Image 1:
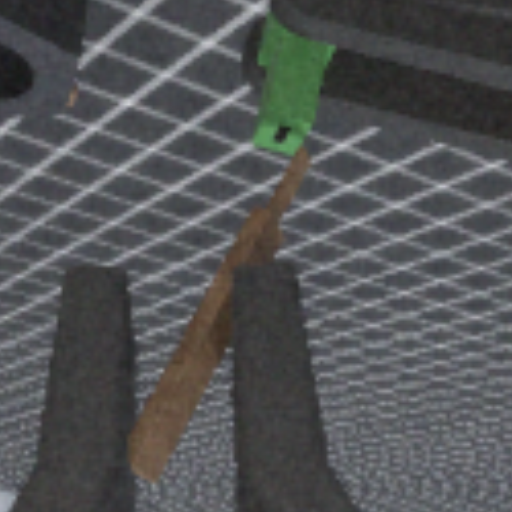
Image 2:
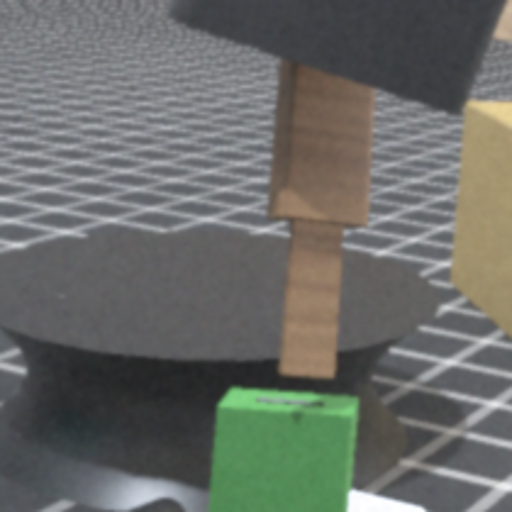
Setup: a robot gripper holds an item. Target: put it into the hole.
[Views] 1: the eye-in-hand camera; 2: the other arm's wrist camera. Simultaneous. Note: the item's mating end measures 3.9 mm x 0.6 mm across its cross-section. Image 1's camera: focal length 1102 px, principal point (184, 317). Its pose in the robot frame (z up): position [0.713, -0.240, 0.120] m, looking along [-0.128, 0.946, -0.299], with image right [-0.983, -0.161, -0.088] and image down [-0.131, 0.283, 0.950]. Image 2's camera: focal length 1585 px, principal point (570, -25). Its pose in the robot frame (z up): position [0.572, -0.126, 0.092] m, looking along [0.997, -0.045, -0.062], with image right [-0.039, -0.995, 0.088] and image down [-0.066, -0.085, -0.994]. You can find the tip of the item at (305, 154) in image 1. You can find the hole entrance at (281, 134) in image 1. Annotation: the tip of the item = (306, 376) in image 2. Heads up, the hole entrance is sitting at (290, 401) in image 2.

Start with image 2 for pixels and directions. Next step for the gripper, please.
Swing the item's rear end 15° nearer to the camera, pivoting on its tip. Twist it 31° clockwise, as seen from its rear end. Shift the item 1.0 mm to the left and 3.5 mm further from the camera. Then guide it straight in.

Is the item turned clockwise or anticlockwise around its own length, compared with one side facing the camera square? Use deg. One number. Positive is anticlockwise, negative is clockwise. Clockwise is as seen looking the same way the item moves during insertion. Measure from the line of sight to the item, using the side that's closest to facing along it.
25

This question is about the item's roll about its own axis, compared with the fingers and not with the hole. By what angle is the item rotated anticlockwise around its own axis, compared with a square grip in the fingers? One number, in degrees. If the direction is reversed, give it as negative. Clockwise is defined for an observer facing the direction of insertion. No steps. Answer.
20
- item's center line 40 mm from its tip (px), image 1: (161, 424)
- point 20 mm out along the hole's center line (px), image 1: (253, 274)
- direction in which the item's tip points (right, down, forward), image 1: [0.46, -0.84, 0.28]
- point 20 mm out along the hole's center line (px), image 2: (314, 124)
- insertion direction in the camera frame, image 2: [-0.08, 1.00, -0.06]
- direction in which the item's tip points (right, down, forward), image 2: [-0.02, 0.95, -0.31]
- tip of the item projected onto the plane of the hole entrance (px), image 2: (303, 413)
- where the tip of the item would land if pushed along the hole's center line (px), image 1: (308, 136)
